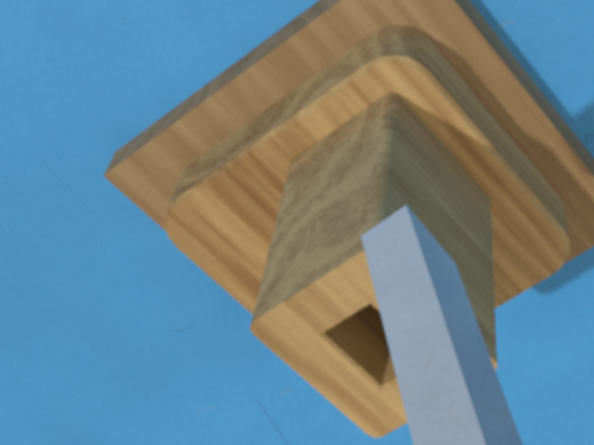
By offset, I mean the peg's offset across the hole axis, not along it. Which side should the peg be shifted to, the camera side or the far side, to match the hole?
The far side, 19 mm.

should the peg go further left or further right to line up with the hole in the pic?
further left

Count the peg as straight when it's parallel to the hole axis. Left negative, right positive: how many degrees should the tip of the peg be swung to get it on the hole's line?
11°

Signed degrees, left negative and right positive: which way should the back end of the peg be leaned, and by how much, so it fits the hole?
-11°

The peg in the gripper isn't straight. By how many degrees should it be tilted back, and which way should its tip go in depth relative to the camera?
4°, tip toward the camera

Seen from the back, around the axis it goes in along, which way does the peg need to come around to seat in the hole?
Counterclockwise
